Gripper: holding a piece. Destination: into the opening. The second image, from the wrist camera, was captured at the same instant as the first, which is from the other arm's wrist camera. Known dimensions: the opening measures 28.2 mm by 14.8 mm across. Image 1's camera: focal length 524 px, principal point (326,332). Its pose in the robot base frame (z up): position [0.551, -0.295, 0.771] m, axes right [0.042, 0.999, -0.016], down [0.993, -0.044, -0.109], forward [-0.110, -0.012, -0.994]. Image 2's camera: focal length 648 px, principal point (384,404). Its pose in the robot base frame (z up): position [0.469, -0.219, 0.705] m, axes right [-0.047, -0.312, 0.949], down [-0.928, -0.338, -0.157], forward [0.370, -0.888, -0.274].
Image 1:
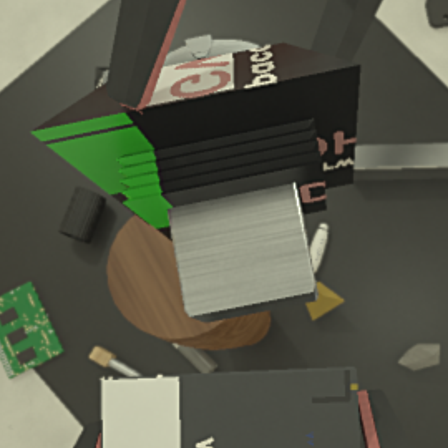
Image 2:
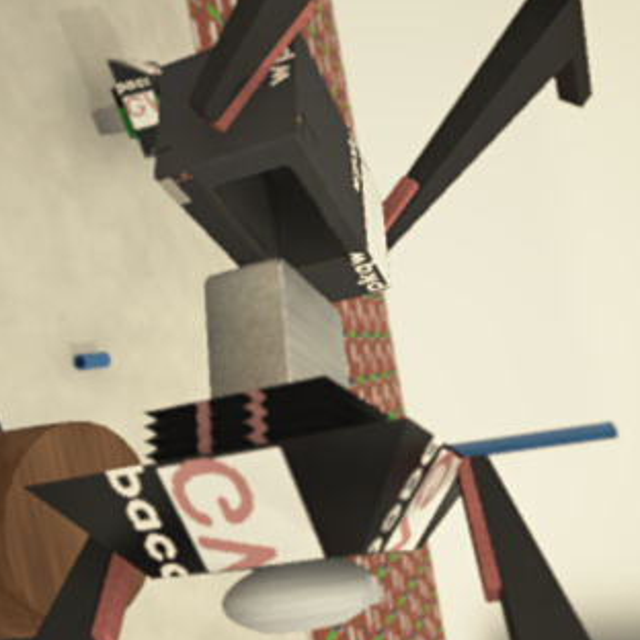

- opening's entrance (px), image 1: (260,371)
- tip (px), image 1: (256,308)
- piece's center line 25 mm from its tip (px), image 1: (236,199)
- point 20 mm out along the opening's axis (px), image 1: (257,278)
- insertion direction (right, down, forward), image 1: [0.04, 1.00, -0.07]
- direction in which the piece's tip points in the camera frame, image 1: [0.19, 0.98, -0.08]
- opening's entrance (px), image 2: (285,228)
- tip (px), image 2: (278,295)
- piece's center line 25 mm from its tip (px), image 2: (289,428)
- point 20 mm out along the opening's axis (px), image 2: (287,320)
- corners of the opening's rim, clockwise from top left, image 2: (210,192), (288,168), (348,259), (282,276)
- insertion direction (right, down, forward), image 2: [-0.08, -0.92, 0.38]
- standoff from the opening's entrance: 14 mm
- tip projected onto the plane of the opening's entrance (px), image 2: (276,233)
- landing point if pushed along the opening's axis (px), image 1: (258,371)
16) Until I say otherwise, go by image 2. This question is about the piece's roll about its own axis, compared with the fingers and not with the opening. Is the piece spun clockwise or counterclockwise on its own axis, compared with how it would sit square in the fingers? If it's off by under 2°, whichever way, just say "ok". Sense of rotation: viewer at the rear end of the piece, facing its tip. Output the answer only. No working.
counterclockwise
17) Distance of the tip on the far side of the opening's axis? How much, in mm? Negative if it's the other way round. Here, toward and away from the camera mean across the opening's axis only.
1
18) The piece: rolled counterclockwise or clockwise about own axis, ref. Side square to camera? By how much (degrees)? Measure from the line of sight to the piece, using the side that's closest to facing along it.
24° counterclockwise
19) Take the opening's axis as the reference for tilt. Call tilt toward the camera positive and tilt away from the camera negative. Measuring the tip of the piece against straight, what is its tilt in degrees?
+8°
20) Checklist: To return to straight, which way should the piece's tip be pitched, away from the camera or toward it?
The tip should be pitched 8° away from the camera.
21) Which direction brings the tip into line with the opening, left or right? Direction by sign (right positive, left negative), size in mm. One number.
2
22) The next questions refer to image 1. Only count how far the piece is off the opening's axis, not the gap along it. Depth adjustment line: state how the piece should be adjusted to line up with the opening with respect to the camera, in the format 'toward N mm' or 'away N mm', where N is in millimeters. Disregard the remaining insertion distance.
toward 2 mm
